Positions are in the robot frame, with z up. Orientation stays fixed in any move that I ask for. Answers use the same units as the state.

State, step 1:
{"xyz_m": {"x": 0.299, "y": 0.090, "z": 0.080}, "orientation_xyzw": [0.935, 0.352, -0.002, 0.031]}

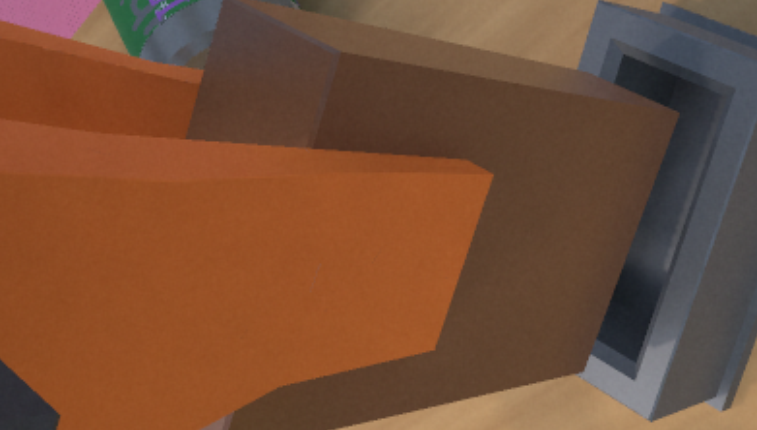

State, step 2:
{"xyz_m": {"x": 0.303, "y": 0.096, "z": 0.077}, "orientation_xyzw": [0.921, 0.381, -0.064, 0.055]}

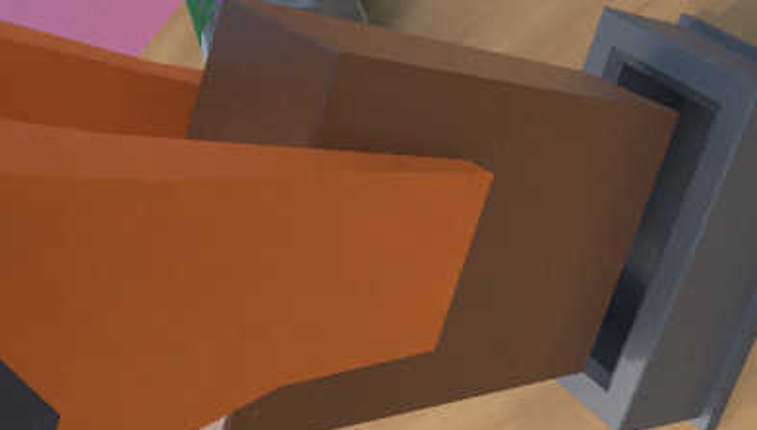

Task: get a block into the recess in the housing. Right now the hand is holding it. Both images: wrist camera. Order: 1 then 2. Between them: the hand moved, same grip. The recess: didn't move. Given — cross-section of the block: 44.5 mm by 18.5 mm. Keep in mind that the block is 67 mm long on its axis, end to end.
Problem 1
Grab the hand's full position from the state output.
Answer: {"x": 0.303, "y": 0.096, "z": 0.077}
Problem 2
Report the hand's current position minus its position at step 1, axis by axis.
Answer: {"x": 0.004, "y": 0.006, "z": -0.003}
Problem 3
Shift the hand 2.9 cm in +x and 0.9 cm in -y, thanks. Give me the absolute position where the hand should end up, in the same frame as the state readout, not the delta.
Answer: {"x": 0.332, "y": 0.087, "z": 0.077}
